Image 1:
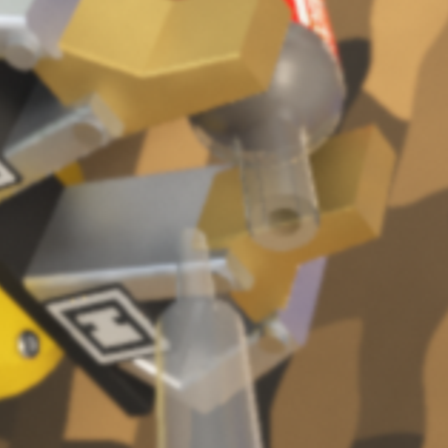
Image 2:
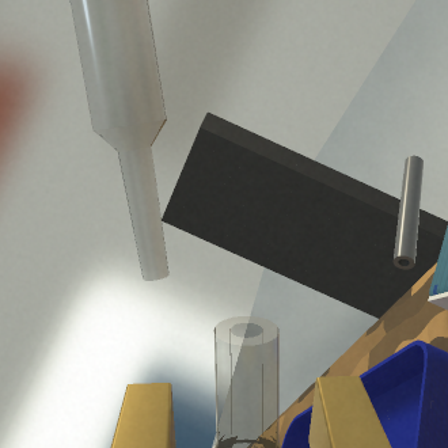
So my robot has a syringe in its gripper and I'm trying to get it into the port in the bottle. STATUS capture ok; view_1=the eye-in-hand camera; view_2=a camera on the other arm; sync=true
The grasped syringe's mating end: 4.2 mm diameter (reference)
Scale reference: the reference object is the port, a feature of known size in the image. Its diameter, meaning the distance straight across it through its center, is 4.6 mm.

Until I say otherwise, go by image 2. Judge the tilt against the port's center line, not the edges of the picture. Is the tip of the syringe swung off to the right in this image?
Yes.
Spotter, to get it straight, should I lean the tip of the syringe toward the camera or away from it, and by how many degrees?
Away from the camera, 6°
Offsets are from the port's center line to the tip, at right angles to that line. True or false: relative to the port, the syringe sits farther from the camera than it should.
False
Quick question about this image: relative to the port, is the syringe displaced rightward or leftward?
It's displaced leftward.
